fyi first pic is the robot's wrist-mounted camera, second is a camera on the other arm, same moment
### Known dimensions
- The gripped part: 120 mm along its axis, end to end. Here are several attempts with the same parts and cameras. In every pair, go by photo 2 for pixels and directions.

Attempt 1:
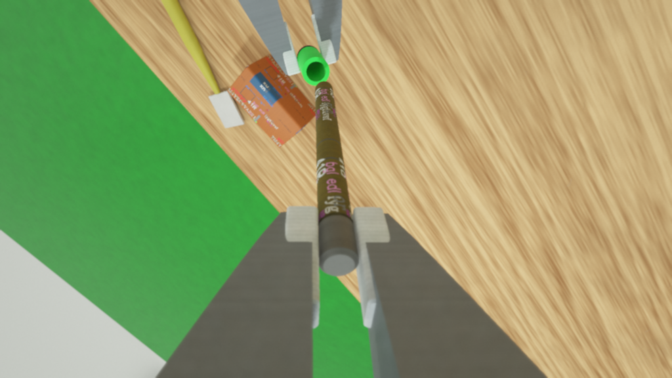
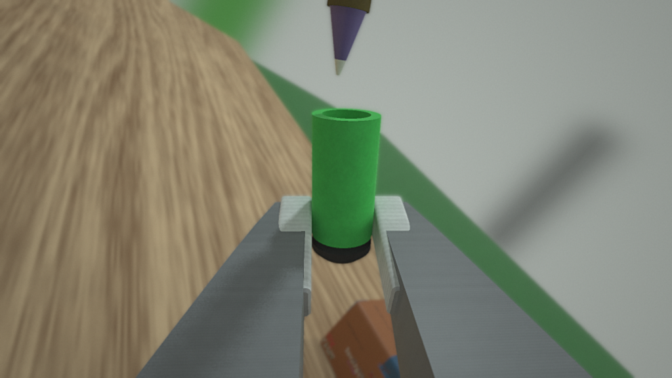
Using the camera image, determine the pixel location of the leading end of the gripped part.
(337, 75)
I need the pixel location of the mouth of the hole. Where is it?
(346, 113)

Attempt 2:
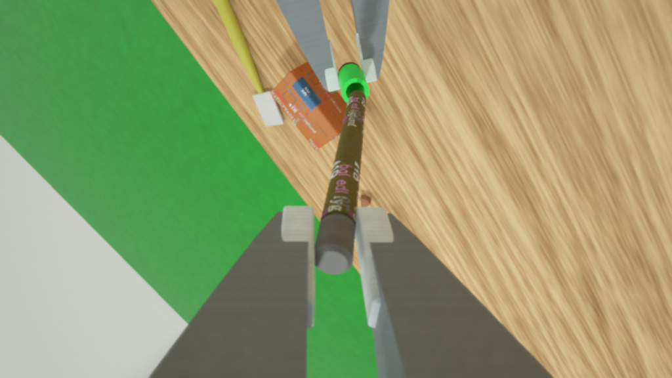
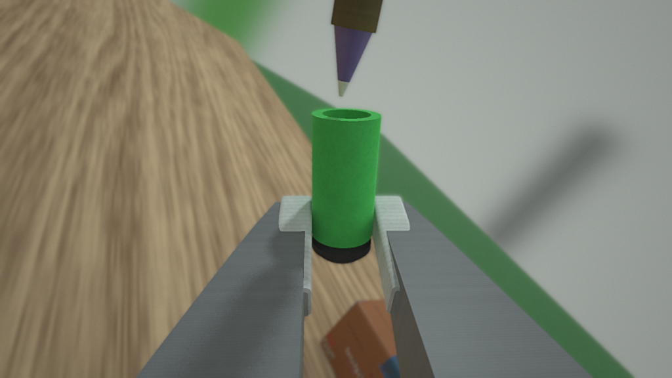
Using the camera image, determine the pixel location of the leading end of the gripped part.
(340, 96)
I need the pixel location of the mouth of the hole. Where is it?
(346, 113)

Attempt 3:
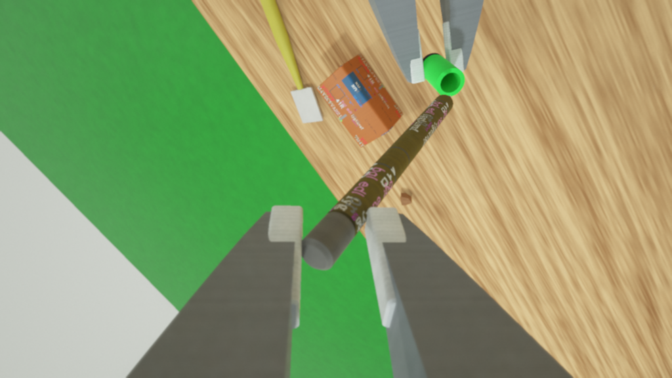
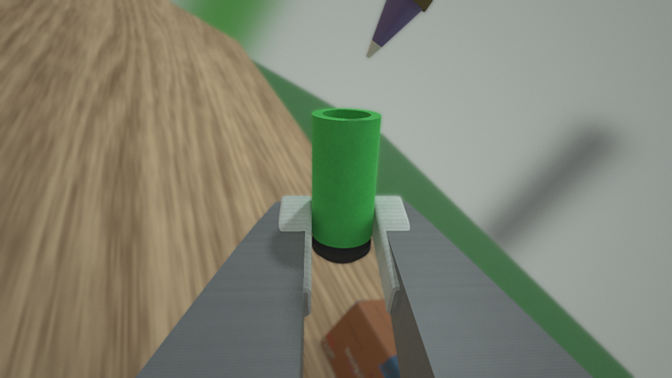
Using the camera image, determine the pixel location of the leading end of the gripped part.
(367, 57)
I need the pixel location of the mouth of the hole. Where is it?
(346, 113)

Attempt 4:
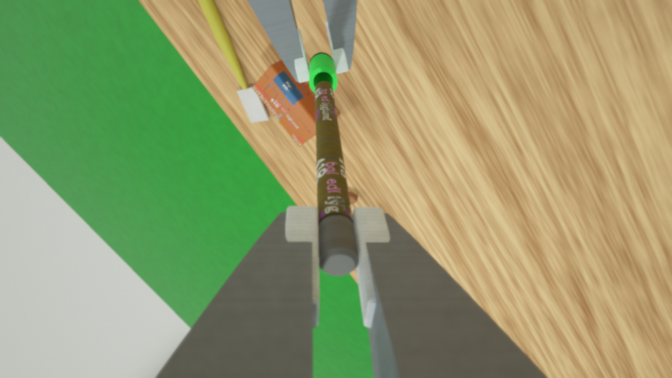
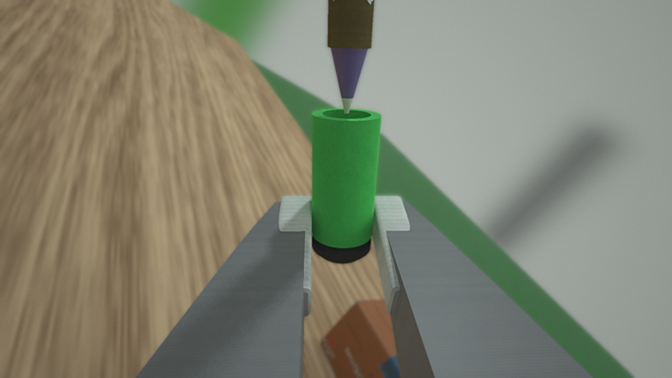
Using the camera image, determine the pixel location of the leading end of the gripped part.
(346, 113)
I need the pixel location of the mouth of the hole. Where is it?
(346, 113)

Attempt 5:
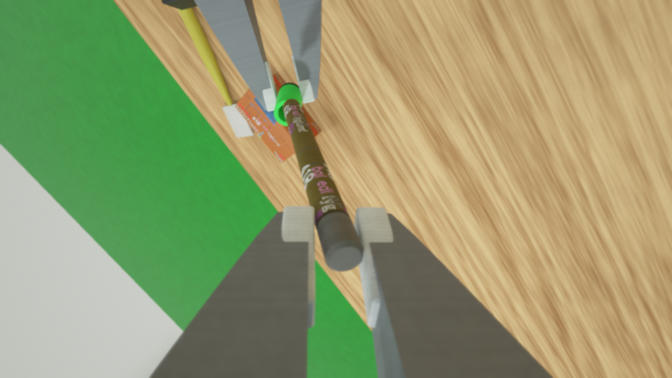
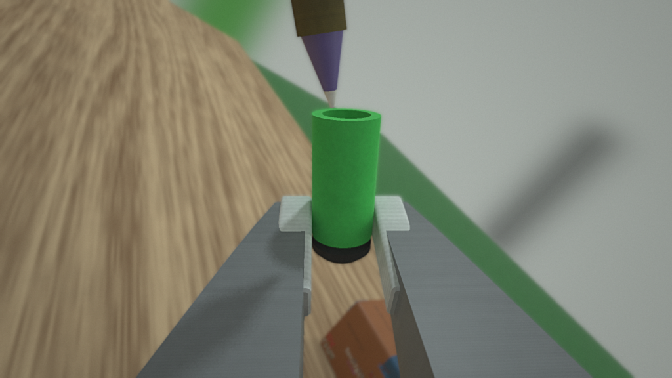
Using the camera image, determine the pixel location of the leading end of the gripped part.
(332, 107)
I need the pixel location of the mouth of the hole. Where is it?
(346, 113)

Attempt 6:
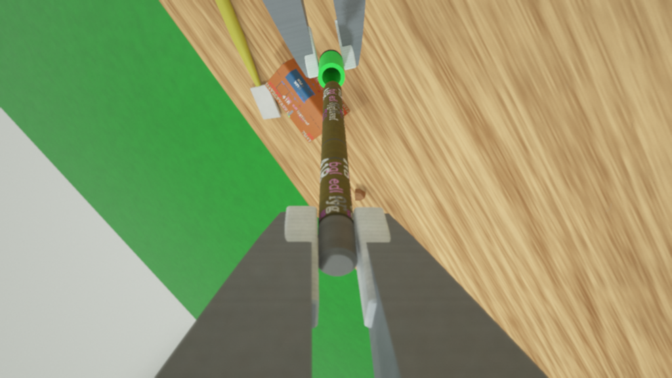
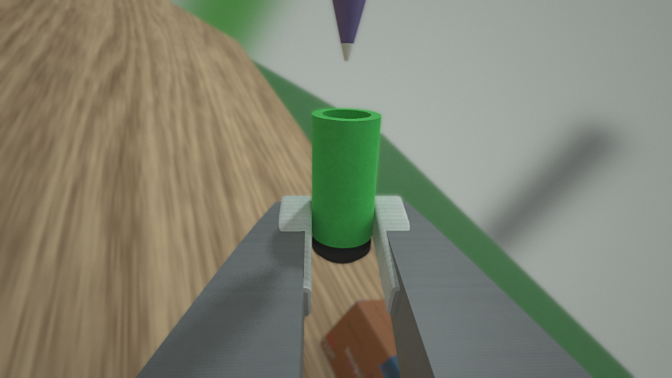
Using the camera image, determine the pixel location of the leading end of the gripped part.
(346, 60)
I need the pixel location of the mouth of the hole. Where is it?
(346, 113)
